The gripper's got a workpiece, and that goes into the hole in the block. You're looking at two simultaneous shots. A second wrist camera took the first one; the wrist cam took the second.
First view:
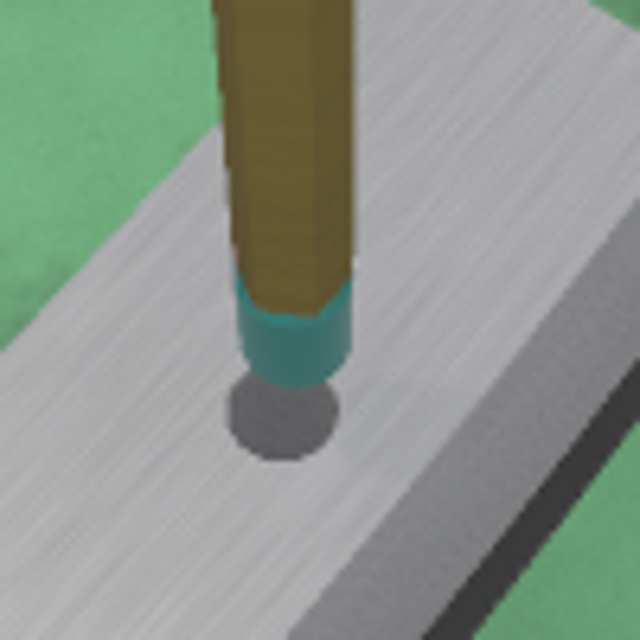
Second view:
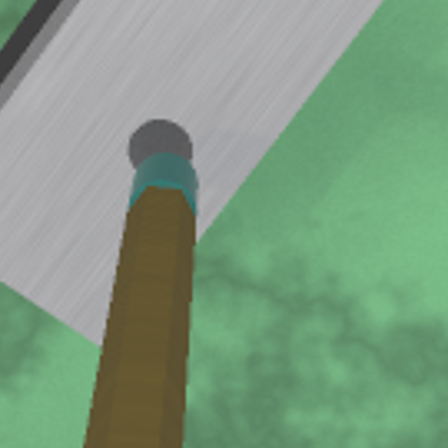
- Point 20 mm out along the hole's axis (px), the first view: (275, 295)
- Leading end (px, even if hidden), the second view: (166, 181)
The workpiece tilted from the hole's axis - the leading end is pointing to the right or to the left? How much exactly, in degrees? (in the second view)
0 degrees
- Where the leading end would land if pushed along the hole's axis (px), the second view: (169, 149)
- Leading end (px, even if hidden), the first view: (296, 342)
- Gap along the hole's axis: 0.012 m
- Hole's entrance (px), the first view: (282, 410)
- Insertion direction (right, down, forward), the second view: [0.00, -0.22, 0.97]
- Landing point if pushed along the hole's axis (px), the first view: (298, 410)
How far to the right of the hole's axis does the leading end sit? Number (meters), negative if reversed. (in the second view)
0.001
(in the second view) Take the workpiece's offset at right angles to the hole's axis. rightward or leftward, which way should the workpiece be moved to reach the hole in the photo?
leftward
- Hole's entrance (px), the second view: (160, 150)
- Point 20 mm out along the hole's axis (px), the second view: (152, 204)
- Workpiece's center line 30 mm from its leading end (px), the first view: (288, 132)
